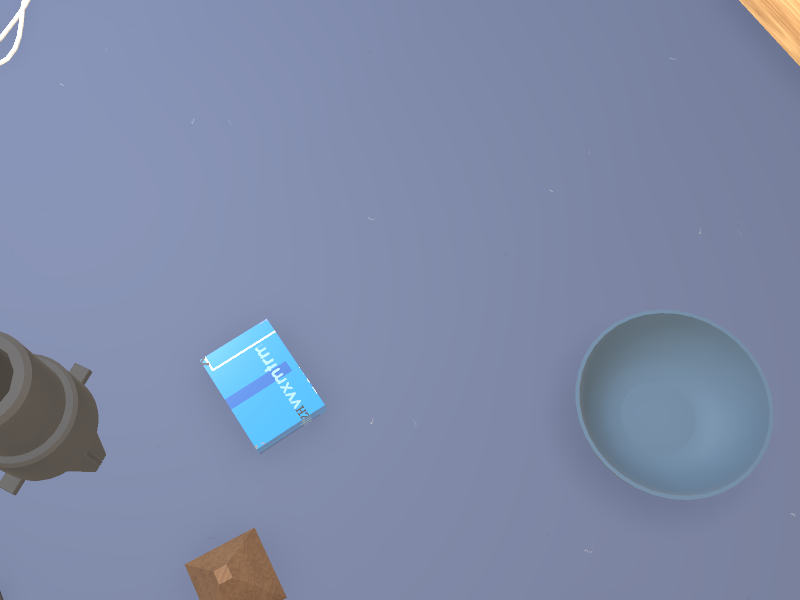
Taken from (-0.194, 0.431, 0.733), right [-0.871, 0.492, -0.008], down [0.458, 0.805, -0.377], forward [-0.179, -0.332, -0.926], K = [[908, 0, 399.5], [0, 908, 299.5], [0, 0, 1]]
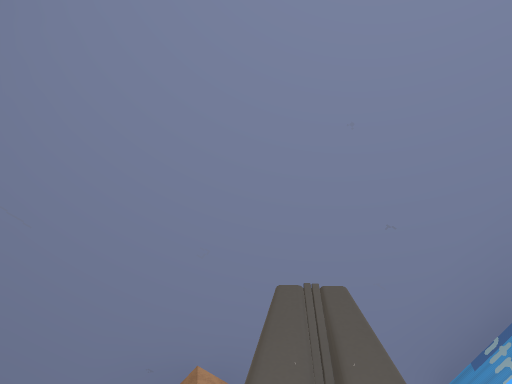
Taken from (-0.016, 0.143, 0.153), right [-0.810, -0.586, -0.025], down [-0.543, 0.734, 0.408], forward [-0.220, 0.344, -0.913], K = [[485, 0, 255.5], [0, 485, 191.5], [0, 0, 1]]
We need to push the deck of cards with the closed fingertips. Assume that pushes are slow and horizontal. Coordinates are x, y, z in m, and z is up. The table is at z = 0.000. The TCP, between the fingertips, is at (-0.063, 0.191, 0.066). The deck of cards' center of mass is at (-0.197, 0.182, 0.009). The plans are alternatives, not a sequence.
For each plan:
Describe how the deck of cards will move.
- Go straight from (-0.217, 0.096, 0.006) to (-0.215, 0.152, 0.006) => It slides, and turns clockwise by about 10° (seen from above).
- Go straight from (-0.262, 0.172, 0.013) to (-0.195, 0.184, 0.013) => It slides along with almost no turn.
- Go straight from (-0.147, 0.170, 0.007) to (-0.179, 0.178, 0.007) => It slides along with almost no turn.
